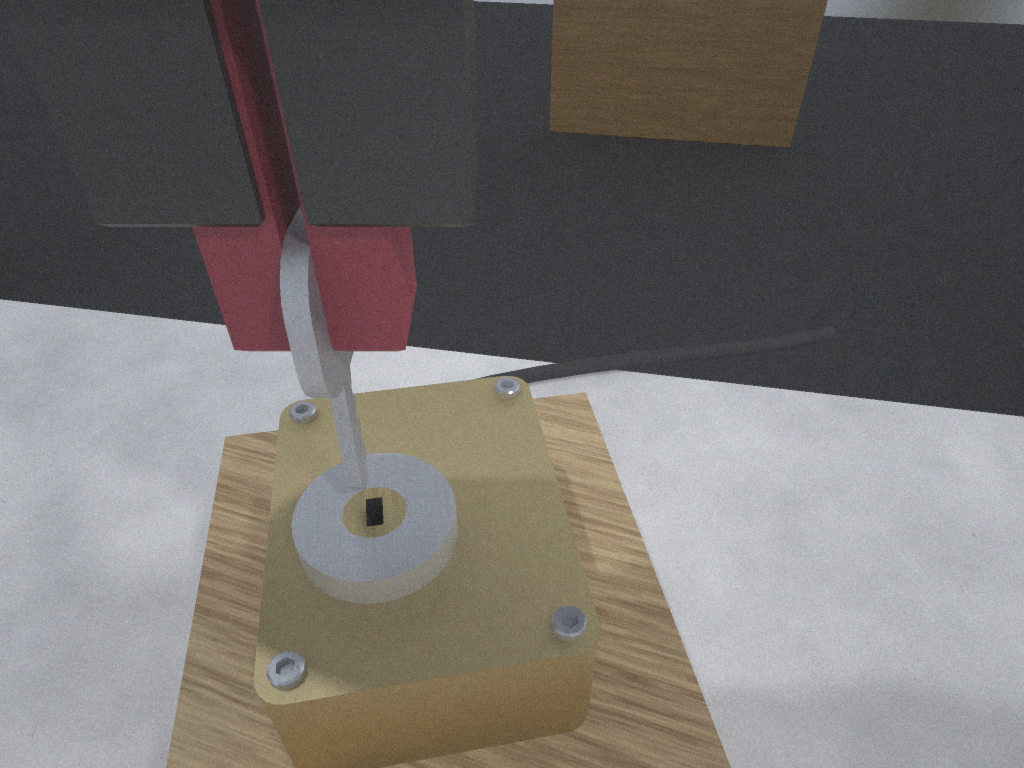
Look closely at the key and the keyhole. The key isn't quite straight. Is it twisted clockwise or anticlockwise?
clockwise

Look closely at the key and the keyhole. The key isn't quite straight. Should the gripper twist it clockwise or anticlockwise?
anticlockwise

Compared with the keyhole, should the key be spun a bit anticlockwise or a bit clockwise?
anticlockwise

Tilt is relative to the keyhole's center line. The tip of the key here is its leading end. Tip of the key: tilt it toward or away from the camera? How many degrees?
Away, 2°

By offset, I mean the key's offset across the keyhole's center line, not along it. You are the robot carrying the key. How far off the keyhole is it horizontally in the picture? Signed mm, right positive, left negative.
-1.6 mm

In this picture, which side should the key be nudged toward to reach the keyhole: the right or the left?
It should be nudged toward the right.

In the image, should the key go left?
No

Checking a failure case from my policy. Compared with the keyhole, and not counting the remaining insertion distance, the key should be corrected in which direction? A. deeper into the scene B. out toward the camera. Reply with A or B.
B

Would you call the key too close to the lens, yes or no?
No
